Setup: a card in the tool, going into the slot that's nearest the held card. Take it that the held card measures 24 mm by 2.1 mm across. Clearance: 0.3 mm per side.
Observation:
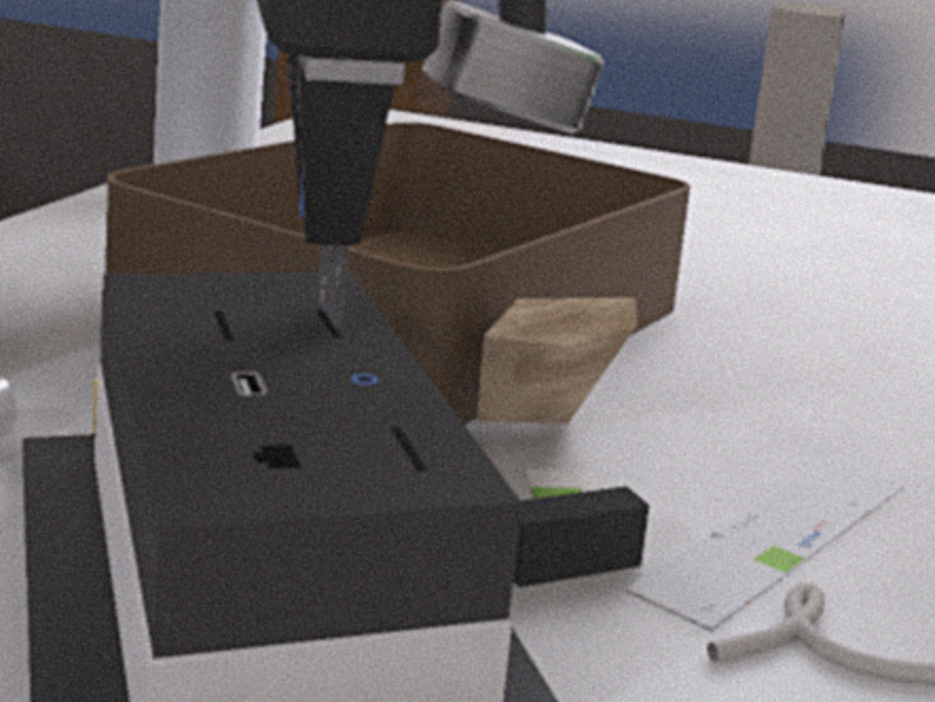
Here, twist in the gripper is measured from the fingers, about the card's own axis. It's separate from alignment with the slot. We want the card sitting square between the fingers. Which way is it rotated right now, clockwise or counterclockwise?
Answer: Right now it's rotated counterclockwise, by 8°.
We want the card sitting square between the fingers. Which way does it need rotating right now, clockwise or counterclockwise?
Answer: It needs rotating clockwise, by 8°.
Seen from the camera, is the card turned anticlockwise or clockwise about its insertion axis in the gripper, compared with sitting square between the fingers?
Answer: Anticlockwise
